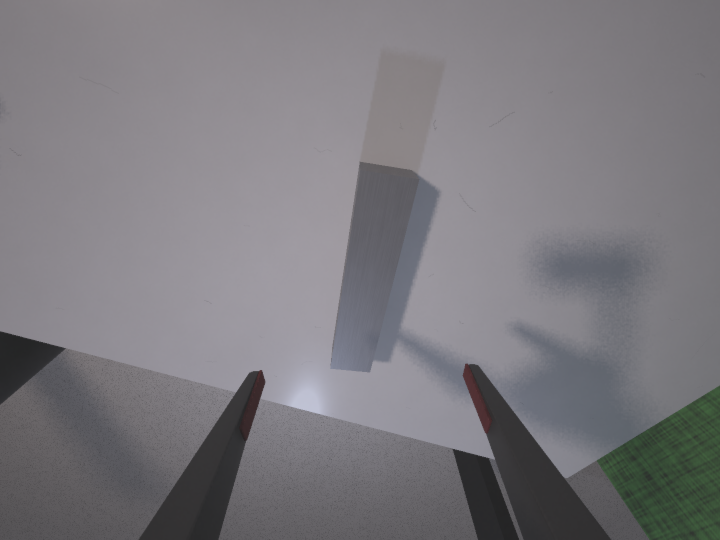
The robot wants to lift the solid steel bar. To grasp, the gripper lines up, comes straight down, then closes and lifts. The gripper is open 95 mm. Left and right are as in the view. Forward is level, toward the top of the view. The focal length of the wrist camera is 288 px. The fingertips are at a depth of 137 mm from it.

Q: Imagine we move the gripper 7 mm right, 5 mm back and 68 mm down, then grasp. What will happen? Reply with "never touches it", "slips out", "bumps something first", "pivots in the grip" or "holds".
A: never touches it

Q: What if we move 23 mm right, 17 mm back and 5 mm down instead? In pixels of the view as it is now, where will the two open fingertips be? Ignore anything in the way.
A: (316, 389) and (499, 384)

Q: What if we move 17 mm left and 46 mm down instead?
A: (256, 314) and (411, 309)

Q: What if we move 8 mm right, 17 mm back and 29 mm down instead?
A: (295, 353) and (455, 348)

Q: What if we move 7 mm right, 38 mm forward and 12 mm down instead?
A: (272, 295) and (486, 288)

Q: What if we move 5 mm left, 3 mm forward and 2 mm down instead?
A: (254, 367) and (453, 360)

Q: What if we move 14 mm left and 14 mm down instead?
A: (244, 353) and (428, 347)

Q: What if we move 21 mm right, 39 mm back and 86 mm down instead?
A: (327, 319) and (445, 315)
